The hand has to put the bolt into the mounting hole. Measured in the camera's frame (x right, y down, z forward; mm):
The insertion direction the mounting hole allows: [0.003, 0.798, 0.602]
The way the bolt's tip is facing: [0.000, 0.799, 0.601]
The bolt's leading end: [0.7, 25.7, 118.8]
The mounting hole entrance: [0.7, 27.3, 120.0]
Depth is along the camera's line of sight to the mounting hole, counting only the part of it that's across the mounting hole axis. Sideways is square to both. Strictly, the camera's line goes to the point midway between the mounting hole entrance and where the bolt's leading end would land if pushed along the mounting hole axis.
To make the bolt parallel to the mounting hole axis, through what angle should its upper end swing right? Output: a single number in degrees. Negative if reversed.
0

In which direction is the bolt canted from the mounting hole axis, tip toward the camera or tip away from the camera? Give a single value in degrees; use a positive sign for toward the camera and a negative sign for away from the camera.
0

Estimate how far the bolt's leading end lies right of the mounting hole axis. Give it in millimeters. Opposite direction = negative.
0.0
